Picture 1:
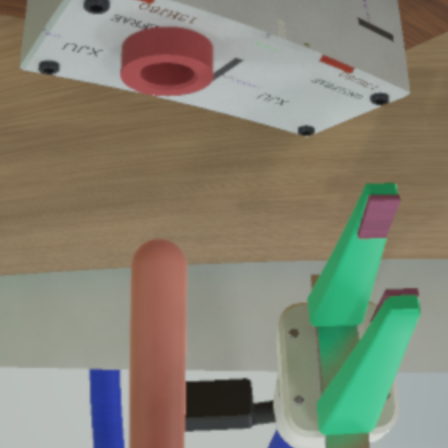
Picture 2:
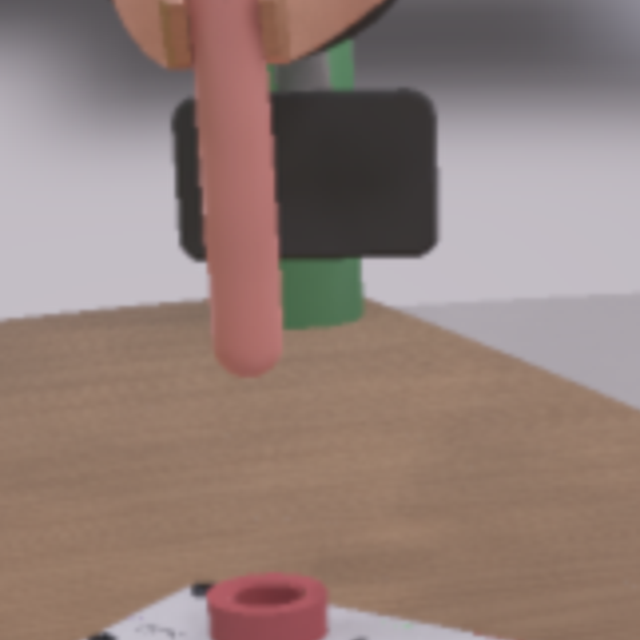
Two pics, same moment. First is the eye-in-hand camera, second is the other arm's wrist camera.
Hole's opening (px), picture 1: (167, 76)
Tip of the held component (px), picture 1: (159, 239)
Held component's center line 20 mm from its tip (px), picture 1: (157, 343)
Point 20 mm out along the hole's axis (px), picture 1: (165, 165)
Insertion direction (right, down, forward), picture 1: [0.01, -1.00, 0.02]
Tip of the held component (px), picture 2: (249, 376)
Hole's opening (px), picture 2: (266, 592)
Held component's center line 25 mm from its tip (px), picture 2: (239, 214)
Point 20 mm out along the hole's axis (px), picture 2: (260, 471)
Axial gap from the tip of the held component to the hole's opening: 35.1 mm
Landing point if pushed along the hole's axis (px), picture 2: (261, 592)
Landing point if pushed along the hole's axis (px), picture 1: (162, 77)
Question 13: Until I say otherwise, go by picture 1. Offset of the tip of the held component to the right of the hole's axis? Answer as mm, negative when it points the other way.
-0.9
